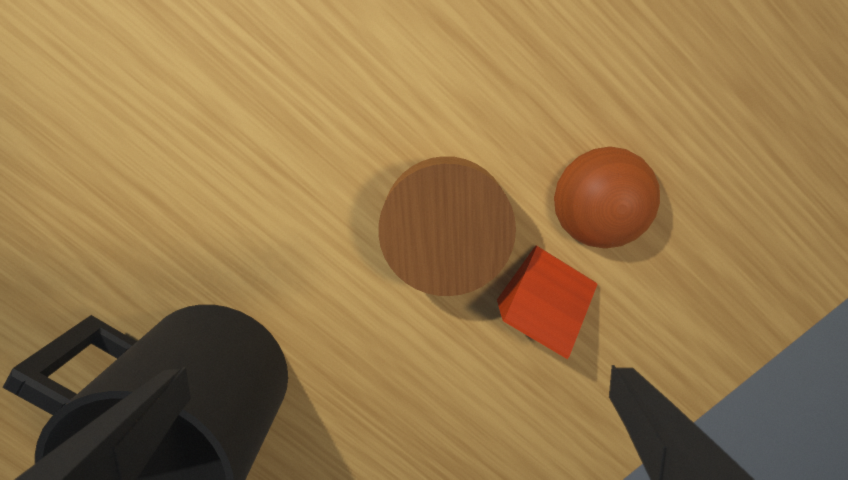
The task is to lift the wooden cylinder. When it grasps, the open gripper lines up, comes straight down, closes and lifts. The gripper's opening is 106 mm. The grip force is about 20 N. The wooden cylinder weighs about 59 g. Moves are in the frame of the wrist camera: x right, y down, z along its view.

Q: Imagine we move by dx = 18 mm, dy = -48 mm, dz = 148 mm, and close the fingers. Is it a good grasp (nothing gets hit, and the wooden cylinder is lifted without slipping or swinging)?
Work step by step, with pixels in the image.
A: Open fingertips: (345, 217) and (547, 215)
Their height above the table: 10 mm
Way in: clear.
The fingers overlap it by 17 mm from their tips.
Width at the pads: 68 mm
Once gripped, the pads press on it head-on.
Weight: about 59 g
Center of mass: (446, 225), 4 mm horizontally from the middle of where it's gripped
The pads can hold that.
Answer: Yes.

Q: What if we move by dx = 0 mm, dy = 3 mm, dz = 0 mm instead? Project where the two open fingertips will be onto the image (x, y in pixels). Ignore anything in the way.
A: (188, 396) and (609, 394)

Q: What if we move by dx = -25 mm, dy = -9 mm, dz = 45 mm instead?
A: (172, 321) and (487, 319)
